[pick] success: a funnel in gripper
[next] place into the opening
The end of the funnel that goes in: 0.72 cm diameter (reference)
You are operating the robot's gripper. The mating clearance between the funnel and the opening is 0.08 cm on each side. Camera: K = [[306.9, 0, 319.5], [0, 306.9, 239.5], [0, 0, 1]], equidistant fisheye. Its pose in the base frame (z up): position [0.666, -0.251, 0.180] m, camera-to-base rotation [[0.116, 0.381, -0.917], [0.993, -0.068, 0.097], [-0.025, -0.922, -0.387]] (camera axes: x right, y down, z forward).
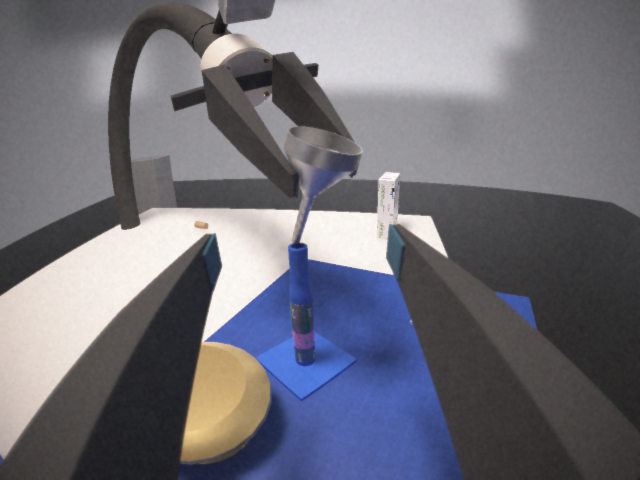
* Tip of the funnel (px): (295, 241)
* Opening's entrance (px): (297, 245)
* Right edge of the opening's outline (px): (304, 245)
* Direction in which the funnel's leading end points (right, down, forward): [-0.27, 0.80, 0.53]
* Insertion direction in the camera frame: [0.03, 0.92, 0.39]
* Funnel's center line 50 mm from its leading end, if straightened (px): (291, 164)
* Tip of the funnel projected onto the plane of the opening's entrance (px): (295, 242)

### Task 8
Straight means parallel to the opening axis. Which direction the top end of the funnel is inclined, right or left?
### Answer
It is inclined to the right.

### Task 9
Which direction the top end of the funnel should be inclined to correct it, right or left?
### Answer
It should be inclined to the left.

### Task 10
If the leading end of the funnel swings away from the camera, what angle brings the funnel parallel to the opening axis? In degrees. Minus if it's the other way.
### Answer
-12.2

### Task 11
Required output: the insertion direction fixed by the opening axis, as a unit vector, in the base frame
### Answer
[0.00, 0.00, -1.00]

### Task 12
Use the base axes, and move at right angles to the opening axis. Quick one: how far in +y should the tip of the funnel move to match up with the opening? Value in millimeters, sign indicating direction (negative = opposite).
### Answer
1.1

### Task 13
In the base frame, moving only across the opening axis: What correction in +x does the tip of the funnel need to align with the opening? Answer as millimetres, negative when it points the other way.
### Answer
5.0

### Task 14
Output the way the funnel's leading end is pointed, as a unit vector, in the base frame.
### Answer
[-0.21, -0.28, -0.94]

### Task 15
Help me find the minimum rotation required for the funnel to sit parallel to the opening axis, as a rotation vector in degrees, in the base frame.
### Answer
[16, -12, 0]

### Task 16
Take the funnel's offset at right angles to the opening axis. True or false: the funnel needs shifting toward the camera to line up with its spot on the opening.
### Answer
True

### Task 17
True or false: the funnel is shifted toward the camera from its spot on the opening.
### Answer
False
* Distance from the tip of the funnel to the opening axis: 5.2 mm
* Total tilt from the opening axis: 20.2 deg
